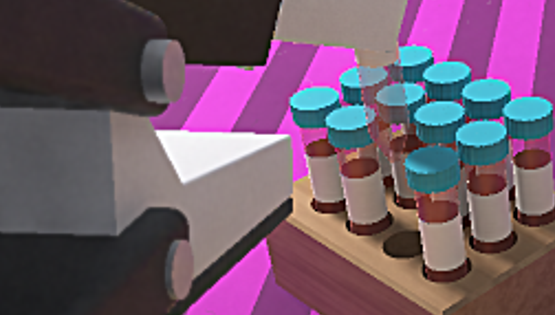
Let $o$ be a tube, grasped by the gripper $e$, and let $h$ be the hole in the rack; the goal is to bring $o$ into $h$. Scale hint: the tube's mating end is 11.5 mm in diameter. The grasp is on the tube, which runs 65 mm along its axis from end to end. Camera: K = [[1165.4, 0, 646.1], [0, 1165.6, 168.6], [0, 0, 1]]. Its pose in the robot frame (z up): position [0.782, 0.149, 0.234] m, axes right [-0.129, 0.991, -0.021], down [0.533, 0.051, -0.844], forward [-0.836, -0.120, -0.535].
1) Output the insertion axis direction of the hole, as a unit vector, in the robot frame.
[0.00, 0.00, -1.00]
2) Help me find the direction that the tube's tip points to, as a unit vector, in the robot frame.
[0.00, 0.00, -1.00]
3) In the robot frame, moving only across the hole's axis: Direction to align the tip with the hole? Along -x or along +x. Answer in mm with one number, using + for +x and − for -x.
1
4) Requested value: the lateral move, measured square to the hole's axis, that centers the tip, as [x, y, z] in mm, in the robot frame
[1.1, 0.2, 0.0]
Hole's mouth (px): [407, 244]
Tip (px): [394, 159]
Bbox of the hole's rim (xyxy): [382, 230, 431, 258]
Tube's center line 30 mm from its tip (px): [379, 64]
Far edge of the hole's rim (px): [405, 230]
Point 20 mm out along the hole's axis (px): [397, 187]
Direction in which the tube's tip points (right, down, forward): [0.02, 0.84, 0.54]
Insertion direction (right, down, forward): [0.02, 0.84, 0.54]
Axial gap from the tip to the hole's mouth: 28 mm
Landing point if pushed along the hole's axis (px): [407, 242]
